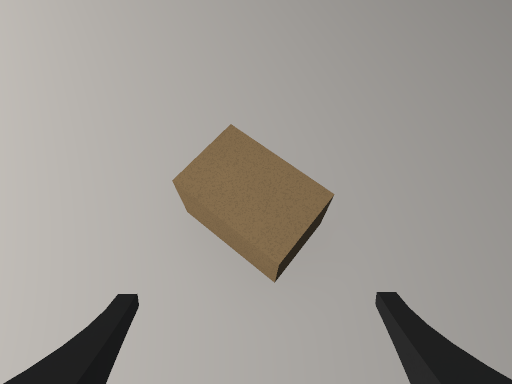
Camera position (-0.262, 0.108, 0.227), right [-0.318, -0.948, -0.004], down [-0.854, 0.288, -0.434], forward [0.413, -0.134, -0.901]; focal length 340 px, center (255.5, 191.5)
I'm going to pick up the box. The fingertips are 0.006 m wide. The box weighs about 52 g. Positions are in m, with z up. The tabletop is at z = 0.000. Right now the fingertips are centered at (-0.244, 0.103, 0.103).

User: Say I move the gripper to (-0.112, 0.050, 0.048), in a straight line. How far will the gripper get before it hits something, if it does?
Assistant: All the way
